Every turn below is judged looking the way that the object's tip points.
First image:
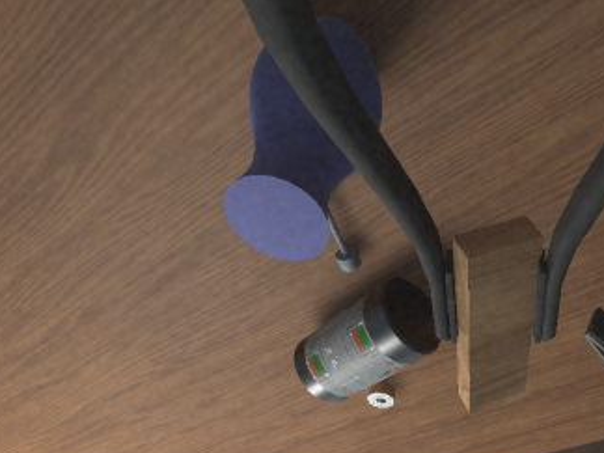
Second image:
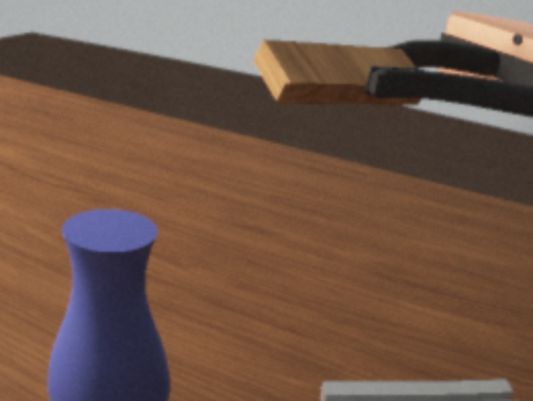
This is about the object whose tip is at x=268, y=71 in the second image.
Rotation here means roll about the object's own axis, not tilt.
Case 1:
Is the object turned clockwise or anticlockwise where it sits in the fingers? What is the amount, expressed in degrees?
anticlockwise, 26 degrees
